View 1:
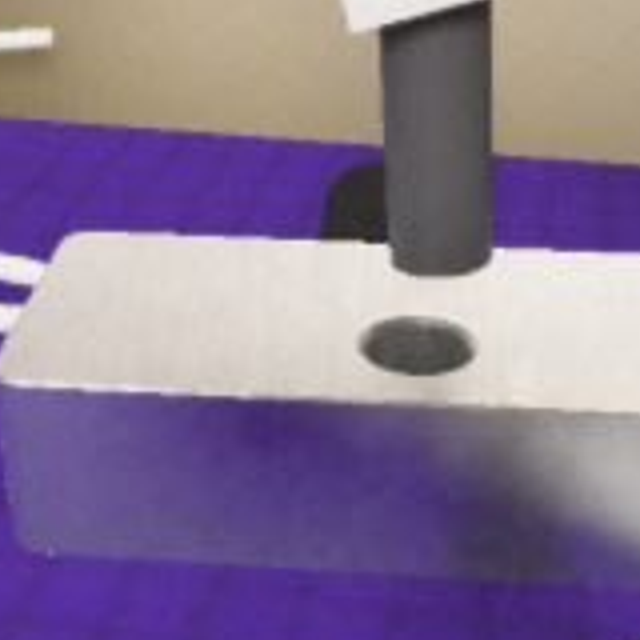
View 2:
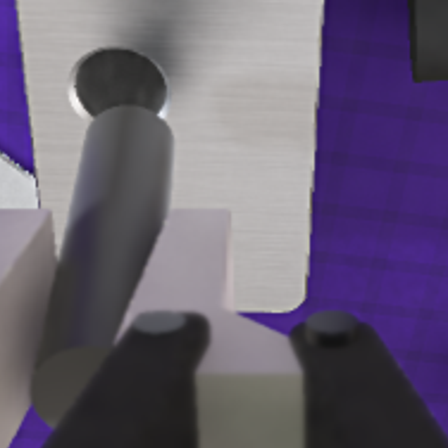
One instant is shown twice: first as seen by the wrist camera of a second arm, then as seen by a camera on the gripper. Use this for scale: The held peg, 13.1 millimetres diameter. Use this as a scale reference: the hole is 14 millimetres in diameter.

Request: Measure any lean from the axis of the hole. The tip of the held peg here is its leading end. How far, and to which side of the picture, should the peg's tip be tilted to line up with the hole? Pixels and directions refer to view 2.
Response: 2° to the right
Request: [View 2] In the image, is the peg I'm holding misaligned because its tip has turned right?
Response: No
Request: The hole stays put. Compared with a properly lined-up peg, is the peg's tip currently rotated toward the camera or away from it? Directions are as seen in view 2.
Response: The tip is rotated 5° away from the camera.
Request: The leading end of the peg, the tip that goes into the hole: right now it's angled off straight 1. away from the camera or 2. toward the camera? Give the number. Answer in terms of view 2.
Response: 1
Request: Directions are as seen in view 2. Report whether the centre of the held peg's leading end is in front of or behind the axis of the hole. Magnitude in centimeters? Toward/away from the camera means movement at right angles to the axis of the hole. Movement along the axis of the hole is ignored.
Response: Behind, 0.2 cm
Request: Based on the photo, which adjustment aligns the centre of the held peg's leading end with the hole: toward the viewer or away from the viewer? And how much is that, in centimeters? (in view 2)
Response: Toward, 0.2 cm
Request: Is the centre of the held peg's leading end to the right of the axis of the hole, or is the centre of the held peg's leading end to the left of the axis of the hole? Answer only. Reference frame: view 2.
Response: Right
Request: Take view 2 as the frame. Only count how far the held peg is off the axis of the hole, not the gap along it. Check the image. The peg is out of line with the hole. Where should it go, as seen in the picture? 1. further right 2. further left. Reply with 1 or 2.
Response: 2
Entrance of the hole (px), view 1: (418,344)
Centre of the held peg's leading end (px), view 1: (441,257)
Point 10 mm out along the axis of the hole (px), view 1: (421,276)
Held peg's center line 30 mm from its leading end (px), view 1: (434,18)
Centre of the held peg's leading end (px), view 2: (130,145)
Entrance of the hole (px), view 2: (120,91)
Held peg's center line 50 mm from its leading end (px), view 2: (98,360)
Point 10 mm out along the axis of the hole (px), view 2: (111,126)
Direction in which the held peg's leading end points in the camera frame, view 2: [-0.09, -0.54, 0.84]
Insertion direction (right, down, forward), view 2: [-0.03, -0.60, 0.80]
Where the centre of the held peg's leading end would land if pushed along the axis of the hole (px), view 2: (139,105)
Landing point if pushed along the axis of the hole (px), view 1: (436,335)
